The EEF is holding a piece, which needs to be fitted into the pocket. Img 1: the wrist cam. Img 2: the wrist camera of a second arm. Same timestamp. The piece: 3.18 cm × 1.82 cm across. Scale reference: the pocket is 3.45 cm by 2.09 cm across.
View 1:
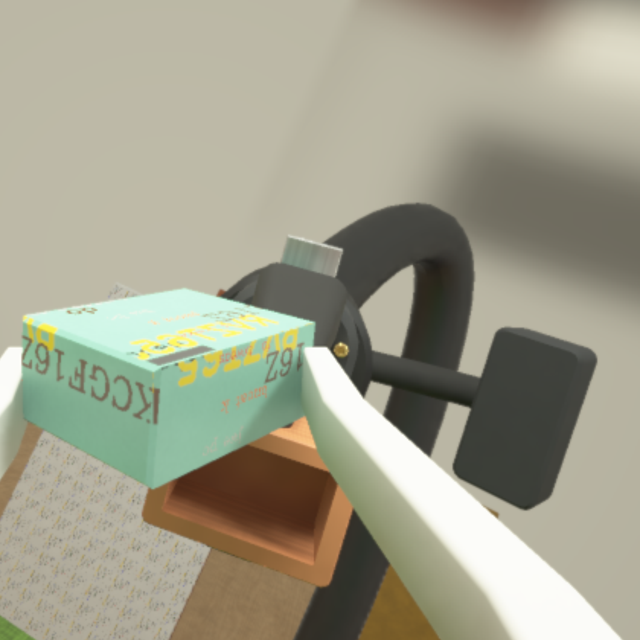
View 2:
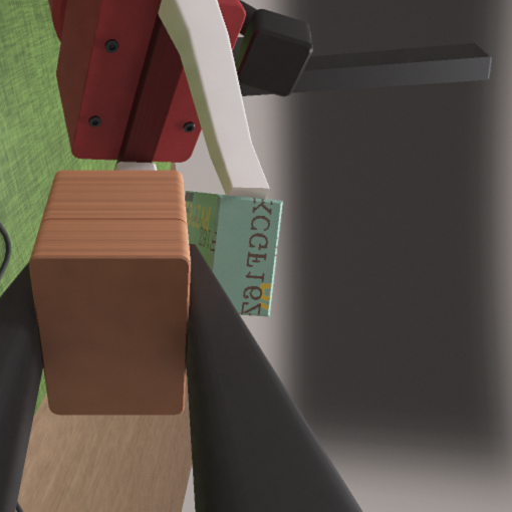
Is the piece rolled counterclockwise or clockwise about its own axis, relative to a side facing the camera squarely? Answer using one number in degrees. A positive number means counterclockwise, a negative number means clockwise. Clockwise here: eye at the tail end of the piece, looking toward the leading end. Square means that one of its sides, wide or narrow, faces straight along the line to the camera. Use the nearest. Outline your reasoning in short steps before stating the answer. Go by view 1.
Across its leading end, its midline runs from (239, 386) to (246, 307)
Square to the camera, that would run from (255, 388) to (230, 308)
So it's rolled about 28° clockwise
=> -28

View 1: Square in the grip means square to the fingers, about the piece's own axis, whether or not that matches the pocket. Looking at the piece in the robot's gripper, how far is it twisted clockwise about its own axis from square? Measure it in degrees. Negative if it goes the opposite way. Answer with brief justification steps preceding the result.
Across its leading end, its midline runs from (239, 386) to (246, 307)
Square in the fingers, that would run from (242, 387) to (243, 306)
So it's rolled about 6° clockwise
=> 6

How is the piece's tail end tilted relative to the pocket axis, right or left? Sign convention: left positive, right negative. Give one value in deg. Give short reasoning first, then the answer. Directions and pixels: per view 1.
Leading end at (242, 347)
30 mm back along its center line: (138, 378)
If it were straight, that would be at (221, 384)
The difference has a component of 83.4 px left
At about 6.1 px/mm, that's 83.4 / 6.1 = 13.7 mm
Its tail end leans asin(13.7 / 30) = 27° that way, so its leading end points right
=> 27

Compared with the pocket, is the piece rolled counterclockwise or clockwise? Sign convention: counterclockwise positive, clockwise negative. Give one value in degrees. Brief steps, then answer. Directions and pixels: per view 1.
Across its leading end, its midline runs from (239, 386) to (246, 307)
Matched to the pocket, that would run from (234, 384) to (251, 309)
So it's rolled about 8° counterclockwise
=> 8

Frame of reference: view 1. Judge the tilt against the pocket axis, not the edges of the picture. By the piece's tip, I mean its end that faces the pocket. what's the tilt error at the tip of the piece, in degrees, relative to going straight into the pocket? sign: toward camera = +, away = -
+12°

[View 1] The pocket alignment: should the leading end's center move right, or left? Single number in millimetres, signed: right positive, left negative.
11.2

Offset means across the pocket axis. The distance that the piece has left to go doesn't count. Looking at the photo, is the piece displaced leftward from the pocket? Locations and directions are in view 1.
Yes

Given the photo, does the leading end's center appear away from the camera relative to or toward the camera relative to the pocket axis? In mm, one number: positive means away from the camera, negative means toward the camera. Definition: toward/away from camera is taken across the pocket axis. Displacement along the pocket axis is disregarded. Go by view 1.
-31.7
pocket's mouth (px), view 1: (248, 493)
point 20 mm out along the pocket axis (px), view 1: (236, 537)
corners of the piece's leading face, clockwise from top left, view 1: (189, 292), (313, 325), (303, 410), (183, 366)
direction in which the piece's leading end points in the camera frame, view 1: [0.67, -0.08, 0.74]
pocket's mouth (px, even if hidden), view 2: (121, 246)
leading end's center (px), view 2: (244, 256)
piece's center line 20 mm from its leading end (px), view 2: (224, 247)
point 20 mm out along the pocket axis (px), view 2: (124, 205)
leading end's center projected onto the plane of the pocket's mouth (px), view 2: (248, 275)
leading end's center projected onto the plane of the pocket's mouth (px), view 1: (247, 340)

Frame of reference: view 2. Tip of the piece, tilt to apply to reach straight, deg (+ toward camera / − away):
-27°

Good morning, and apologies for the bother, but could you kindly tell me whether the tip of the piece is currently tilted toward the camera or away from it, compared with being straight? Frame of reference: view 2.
Toward
